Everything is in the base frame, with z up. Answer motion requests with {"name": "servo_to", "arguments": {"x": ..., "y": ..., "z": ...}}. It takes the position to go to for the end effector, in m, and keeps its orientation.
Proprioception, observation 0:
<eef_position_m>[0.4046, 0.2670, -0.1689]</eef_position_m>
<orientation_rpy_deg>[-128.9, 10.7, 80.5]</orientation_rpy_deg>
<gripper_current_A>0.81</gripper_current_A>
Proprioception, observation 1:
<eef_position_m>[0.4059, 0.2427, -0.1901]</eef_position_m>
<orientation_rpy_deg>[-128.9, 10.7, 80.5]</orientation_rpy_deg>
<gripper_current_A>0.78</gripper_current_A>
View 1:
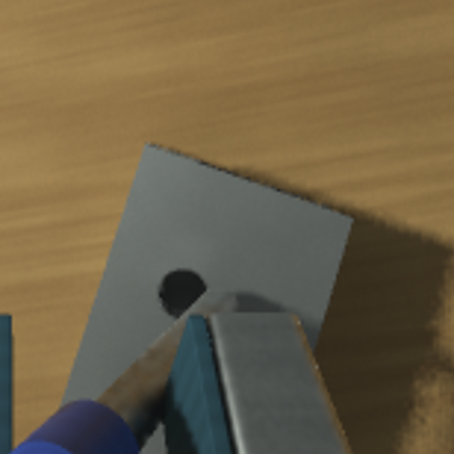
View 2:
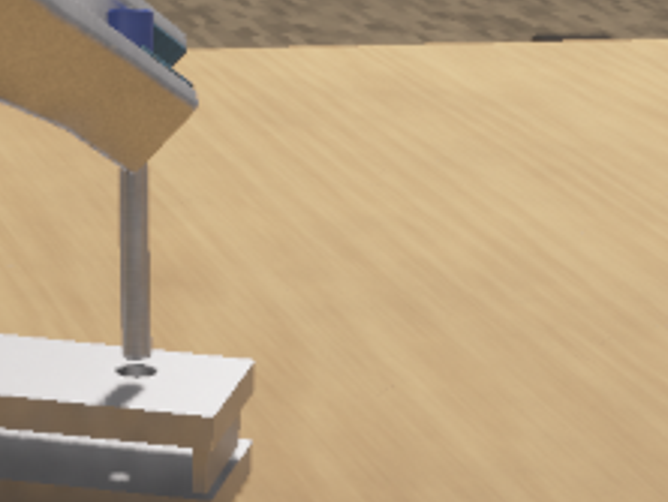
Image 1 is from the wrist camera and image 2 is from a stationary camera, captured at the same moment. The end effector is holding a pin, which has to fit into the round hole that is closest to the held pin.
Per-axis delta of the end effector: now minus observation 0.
[0.0013, -0.0243, -0.0212]
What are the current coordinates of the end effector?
[0.4059, 0.2427, -0.1901]
